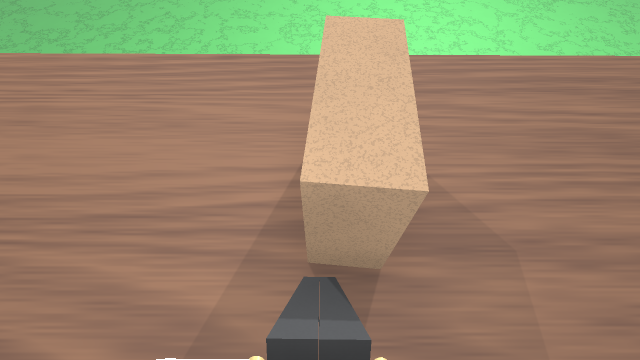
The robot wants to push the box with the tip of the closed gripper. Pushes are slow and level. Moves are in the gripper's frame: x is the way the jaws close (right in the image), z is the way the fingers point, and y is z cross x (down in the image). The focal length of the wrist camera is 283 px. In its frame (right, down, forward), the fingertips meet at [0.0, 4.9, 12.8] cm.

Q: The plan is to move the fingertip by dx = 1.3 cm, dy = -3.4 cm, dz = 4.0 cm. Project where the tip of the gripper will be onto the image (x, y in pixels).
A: [344, 189]

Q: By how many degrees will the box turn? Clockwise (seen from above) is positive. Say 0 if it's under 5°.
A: 0
